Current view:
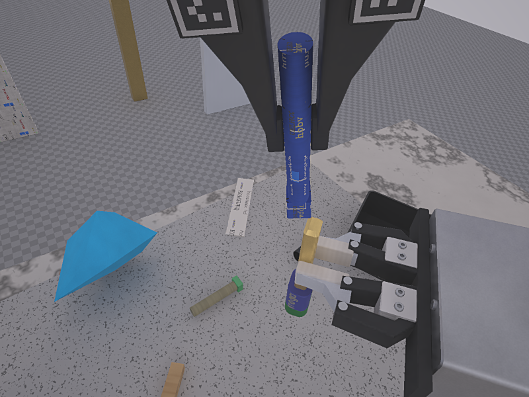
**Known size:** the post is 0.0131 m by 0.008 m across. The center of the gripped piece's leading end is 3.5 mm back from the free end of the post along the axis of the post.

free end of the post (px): (313, 224)
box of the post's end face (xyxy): [308, 217, 318, 231]
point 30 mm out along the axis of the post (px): (322, 181)
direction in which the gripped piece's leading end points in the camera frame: [0.09, 0.73, 0.68]
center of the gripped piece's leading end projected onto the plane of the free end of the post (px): (298, 211)
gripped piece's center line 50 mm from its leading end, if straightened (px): (310, 124)
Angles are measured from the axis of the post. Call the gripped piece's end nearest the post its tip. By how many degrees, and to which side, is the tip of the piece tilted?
7° to the right
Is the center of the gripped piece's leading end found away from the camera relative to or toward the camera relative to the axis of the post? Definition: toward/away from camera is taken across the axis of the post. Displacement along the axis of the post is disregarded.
away
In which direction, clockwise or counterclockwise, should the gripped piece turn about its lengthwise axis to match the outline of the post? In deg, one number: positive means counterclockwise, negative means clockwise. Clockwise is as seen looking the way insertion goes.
-16
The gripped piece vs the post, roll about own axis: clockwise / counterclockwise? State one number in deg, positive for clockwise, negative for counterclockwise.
-16
